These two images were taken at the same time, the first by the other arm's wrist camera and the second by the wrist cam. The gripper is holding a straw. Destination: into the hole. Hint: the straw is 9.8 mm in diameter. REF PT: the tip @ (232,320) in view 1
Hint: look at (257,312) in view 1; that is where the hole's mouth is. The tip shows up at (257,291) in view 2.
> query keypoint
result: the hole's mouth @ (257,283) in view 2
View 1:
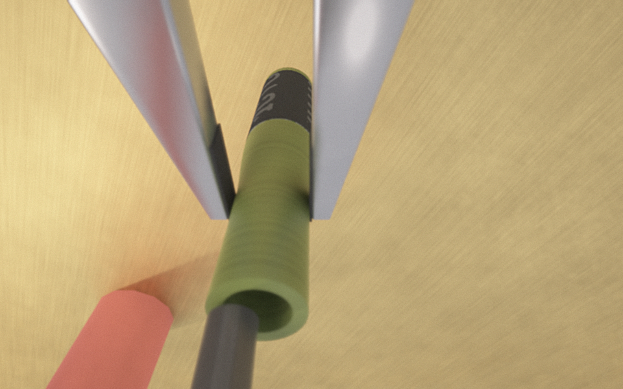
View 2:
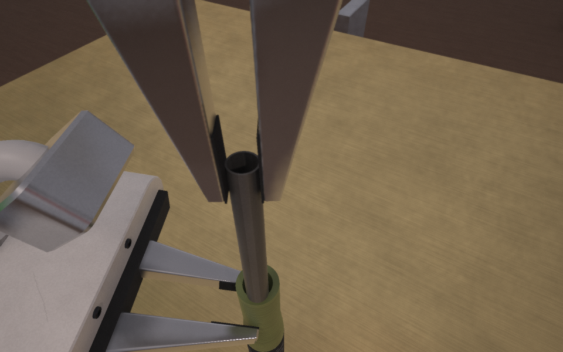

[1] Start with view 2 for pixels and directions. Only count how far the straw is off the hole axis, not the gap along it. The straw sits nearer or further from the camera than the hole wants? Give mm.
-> Nearer, 5 mm.

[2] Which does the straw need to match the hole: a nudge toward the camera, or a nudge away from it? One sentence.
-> It needs a nudge away from the camera.

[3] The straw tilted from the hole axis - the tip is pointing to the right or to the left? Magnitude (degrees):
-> left, 0.8°

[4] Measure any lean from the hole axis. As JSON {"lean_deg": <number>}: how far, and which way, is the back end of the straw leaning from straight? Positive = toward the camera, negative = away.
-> {"lean_deg": -1.9}

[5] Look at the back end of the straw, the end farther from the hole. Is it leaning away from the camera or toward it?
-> Away
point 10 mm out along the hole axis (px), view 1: (250,362)
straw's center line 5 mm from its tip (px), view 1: (228,344)
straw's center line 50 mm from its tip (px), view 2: (249,222)
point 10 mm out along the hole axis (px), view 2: (256,273)
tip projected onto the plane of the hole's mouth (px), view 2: (257,293)
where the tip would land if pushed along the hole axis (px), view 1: (234,314)
